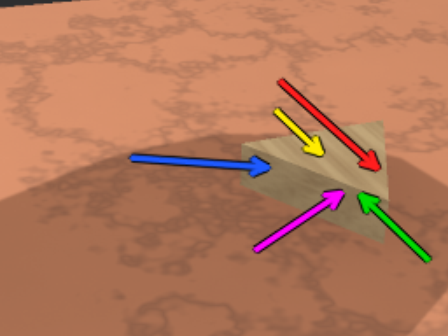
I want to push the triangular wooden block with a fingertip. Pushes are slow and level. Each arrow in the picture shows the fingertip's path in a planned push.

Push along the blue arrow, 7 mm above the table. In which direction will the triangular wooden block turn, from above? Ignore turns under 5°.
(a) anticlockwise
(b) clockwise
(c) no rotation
c

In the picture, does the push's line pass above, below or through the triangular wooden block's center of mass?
Through it

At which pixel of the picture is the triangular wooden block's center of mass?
(335, 173)

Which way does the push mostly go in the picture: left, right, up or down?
right

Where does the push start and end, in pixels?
From (132, 157) to (266, 167)
